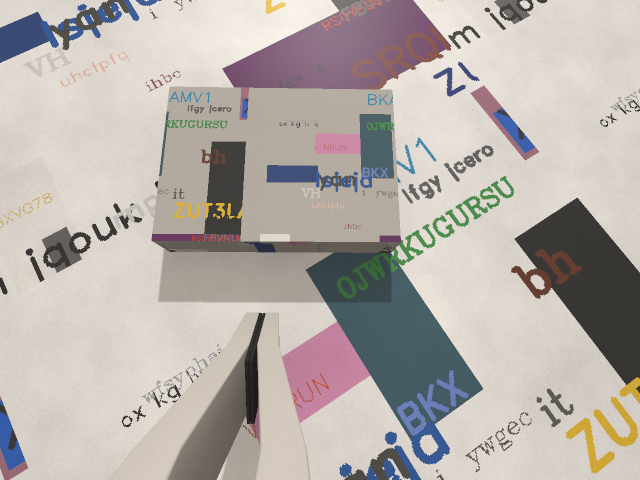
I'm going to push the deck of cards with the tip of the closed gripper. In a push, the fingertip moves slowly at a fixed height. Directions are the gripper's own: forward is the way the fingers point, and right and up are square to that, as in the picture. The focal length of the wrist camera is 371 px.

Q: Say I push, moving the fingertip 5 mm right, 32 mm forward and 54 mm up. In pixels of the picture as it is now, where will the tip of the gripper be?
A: (282, 188)

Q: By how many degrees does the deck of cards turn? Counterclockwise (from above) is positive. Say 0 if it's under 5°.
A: 0
